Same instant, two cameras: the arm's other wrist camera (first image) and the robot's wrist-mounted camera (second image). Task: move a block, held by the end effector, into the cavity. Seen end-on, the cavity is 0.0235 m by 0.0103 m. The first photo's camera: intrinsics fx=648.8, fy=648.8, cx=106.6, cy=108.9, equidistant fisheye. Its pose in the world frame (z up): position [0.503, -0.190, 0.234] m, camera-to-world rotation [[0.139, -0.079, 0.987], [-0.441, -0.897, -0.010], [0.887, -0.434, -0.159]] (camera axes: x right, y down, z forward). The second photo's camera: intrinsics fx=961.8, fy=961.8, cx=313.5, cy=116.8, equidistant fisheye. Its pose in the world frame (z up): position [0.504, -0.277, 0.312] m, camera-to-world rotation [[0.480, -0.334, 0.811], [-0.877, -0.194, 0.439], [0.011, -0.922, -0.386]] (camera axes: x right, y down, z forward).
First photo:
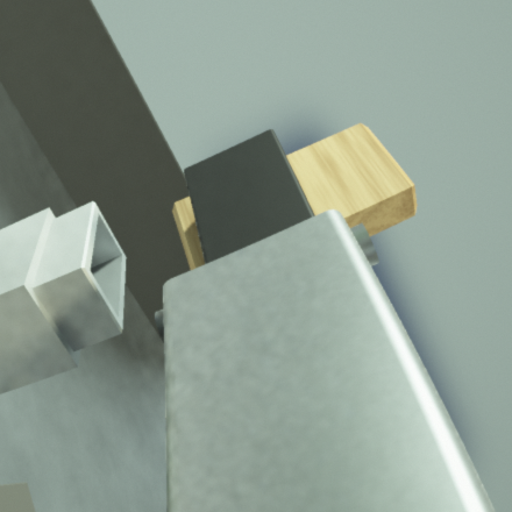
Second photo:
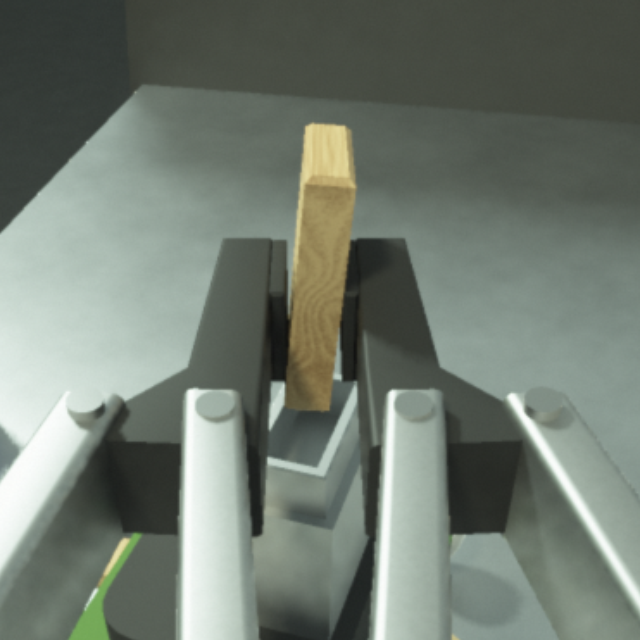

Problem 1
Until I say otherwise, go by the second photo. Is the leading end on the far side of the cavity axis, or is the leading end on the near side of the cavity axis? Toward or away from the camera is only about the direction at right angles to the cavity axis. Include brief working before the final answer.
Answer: The second photo: leading end at (306, 374), cavity at (308, 417)
The first photo: leading end at (187, 253), cavity at (107, 261)
Let g be the gap along the axis, d the offset away from the second photo's camera, and s the offset to the right in the second photo
s ≈ -0.4 mm
In the second photo it looks 6.8 mm out along the axis: 0.76 g + 0.65 d = 6.8
In the first photo it looks 4.2 mm across the axis (down is positive): -0.67 d + 0.75 s = 4.2
Solving: g = 14.7 mm, d = -6.7 mm
Answer: near side

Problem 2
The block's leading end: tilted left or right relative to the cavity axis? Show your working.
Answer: Leading end at (306, 374)
30 mm back along its center line: (324, 205)
If it were straight, that would be at (307, 206)
The difference has a component of 16.3 px right
At about 7.05 px/mm, that's 16.3 / 7.05 = 2.3 mm
Its tail end leans asin(2.3 / 30) = 4° that way, so its leading end points left
Answer: left

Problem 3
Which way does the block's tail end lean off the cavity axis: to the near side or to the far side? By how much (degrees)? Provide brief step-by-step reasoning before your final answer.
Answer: If it were straight, the block would be seen about 52° from end-on
It's seen about 54° from end-on
Its tail end leans 54 - 52 = 2° to the far side, so its leading end points to the near side
Answer: far side, 2 degrees

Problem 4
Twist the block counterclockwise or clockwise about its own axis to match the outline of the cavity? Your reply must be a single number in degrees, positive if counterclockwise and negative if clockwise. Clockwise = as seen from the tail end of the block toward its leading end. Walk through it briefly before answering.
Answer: Across its leading end, its midline runs from (291, 373) to (321, 375)
Matched to the cavity, that would run from (291, 370) to (320, 378)
So it's rolled about 17° counterclockwise
Answer: -17

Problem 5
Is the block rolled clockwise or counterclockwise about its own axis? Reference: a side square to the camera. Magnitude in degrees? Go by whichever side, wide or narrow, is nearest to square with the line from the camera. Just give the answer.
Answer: counterclockwise, 3 degrees

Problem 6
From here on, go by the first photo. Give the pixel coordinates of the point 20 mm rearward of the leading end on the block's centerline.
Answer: (295, 208)

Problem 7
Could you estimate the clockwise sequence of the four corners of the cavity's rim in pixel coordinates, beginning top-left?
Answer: (98, 212), (122, 254), (118, 317), (90, 270)

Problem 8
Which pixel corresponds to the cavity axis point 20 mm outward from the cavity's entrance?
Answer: (207, 217)

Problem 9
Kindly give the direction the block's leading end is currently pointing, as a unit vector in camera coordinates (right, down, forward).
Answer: [-0.92, 0.39, 0.10]

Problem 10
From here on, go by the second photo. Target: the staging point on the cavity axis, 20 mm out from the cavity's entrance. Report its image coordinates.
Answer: (309, 323)

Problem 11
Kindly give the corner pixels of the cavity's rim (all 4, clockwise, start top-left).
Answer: (300, 372), (355, 382), (317, 468), (256, 454)

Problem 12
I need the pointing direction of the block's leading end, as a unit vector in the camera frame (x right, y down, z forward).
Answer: [-0.09, 0.93, 0.36]

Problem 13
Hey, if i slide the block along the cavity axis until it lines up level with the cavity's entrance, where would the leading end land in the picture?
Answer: (305, 443)

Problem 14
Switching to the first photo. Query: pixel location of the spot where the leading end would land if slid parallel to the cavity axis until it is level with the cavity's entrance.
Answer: (110, 286)

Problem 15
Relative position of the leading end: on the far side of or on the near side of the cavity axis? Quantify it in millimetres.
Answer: near side, 5.3 mm
